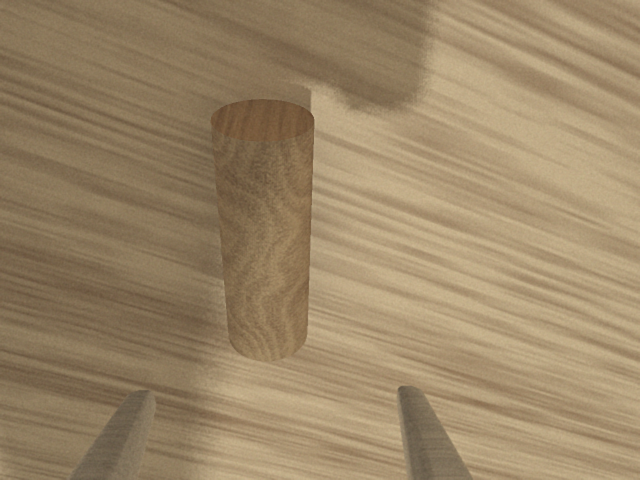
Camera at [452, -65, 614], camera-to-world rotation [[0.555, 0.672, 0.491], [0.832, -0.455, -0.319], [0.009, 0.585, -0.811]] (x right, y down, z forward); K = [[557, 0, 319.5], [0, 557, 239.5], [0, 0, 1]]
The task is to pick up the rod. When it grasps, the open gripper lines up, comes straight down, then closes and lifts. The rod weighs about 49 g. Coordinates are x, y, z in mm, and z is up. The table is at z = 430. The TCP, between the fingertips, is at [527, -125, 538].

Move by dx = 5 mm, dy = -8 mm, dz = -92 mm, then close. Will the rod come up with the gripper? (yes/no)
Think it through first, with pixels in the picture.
Open fingertips: [207, 201] and [351, 199]
Their height above the table: 16 mm
Way in: clear.
The fingers overlap it by 17 mm from their tips.
Width at the pads: 33 mm
Once gripped, the pads press on it about 5° from head-on.
Weight: about 49 g
Center of mass: [265, 239], 17 mm horizontally from the middle of where it's gripped
The pads can hold that.
Answer: yes

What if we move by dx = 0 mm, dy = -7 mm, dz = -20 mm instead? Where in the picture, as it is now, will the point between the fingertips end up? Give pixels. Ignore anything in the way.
[258, 340]
